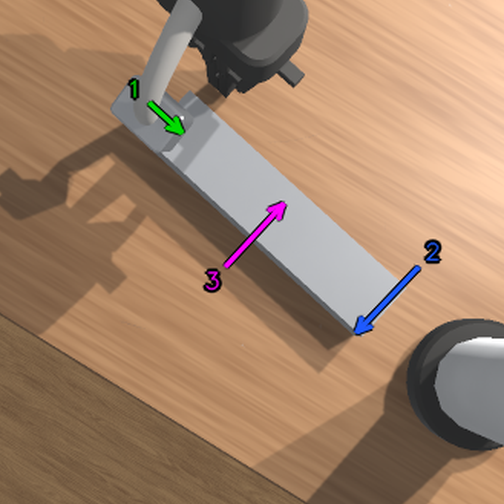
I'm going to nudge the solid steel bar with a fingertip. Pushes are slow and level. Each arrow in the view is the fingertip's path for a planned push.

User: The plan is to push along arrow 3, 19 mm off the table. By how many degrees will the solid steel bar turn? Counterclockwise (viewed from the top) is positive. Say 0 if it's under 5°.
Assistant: 0
